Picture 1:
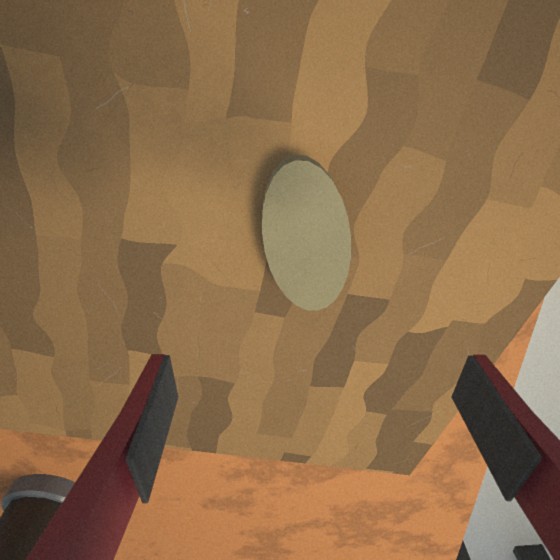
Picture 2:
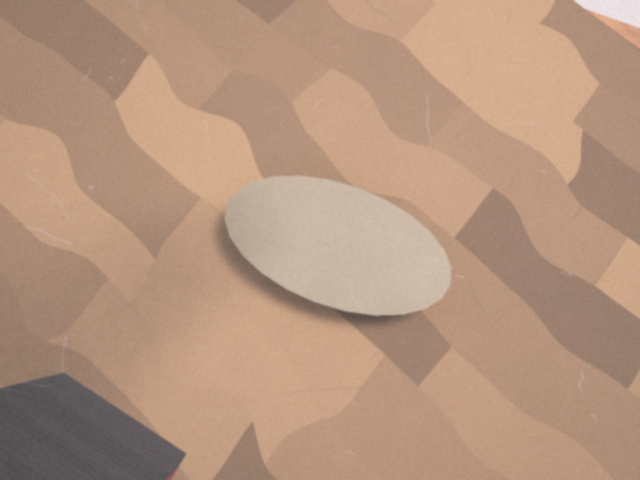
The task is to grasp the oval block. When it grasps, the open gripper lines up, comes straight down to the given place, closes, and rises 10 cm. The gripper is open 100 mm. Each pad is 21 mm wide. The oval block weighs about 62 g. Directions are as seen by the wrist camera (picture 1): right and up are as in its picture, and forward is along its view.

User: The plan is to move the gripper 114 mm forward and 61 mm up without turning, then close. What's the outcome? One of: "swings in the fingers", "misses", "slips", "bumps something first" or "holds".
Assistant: holds

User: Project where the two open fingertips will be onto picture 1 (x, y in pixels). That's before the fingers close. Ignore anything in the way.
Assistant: (226, 238) and (373, 240)

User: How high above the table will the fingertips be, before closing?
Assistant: 5 mm
